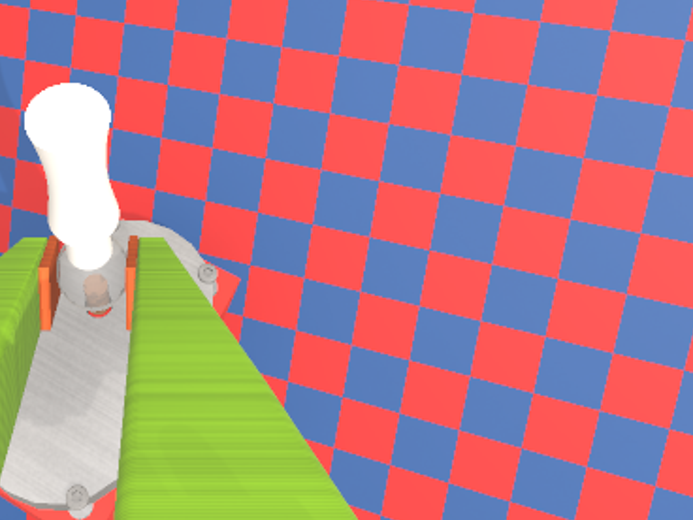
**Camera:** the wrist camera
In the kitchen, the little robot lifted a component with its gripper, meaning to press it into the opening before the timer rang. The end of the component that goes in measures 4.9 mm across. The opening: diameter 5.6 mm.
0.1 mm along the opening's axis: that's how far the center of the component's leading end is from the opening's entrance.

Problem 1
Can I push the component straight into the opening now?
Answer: Yes. It's lined up and straight, so guide it straight in.
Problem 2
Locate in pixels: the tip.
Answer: [98, 304]
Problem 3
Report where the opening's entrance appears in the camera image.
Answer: [98, 304]
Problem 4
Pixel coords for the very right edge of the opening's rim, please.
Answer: [111, 302]
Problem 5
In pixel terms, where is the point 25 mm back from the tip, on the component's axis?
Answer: [90, 253]
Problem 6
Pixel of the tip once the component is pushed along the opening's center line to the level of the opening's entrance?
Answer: [98, 304]
